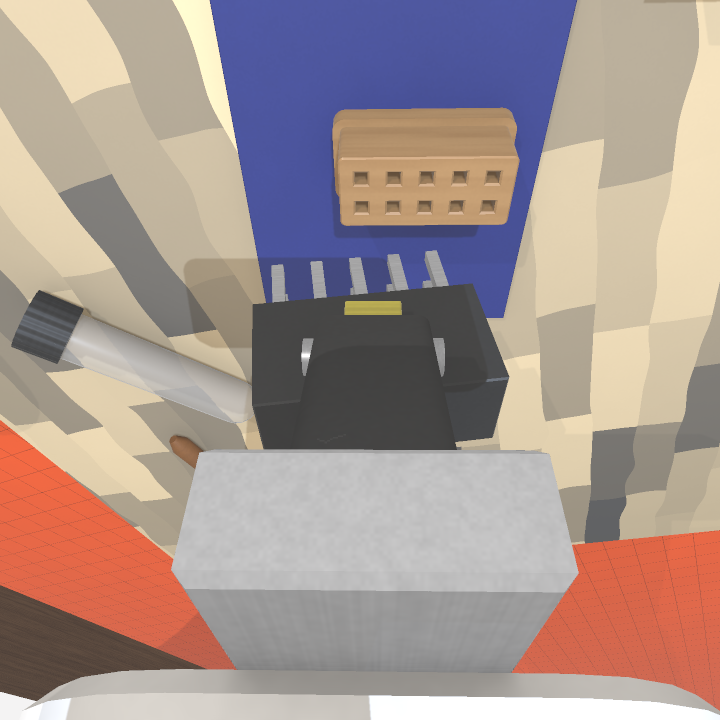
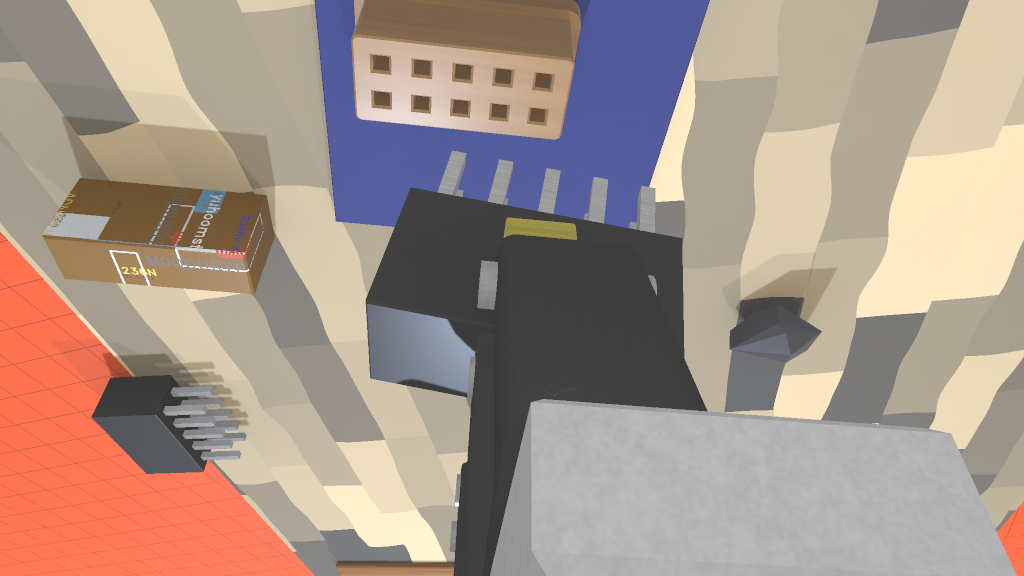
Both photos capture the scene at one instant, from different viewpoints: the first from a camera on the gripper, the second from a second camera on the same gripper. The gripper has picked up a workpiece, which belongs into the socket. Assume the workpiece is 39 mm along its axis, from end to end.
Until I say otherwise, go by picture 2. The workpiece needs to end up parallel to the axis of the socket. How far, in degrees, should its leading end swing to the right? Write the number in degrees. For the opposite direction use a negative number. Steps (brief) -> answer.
Leading end at [549, 193]
10 mm back along its center line: [541, 231]
If it were straight, that would be at [550, 233]
The difference has a component of 8.4 px to the left
At about 6.16 px/mm, that's 8.4 / 6.16 = 1.4 mm
Its rear end leans asin(1.4 / 10) = 8° that way, so its leading end points to the right
Answer: -8
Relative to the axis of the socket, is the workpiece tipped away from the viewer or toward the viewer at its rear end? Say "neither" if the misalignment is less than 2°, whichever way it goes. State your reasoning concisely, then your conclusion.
If it were straight, the workpiece would be seen about 40° from end-on
It's seen about 39° from end-on
Its rear end leans 40 - 39 = 1° toward the viewer, so its leading end points away from the viewer
Answer: neither
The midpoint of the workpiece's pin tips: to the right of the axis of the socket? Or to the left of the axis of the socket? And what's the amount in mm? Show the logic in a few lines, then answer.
Leading end at [549, 193], socket at [461, 91]
Gap along the axis ≈ 30.7 mm
Pushed straight in, it lands at [546, 94]
Its miss has a component of 84.6 px to the right
Scale that way ≈ 4.99 px/mm
Offset = 84.6 / 4.99 = 17.0 mm
Answer: Right, 17.0 mm
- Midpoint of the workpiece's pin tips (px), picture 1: [355, 277]
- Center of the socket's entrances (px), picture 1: [426, 193]
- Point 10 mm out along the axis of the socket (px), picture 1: [428, 216]
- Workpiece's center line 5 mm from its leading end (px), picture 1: [358, 292]
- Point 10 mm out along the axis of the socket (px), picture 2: [458, 119]
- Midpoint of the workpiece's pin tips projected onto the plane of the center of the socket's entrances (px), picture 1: [357, 198]
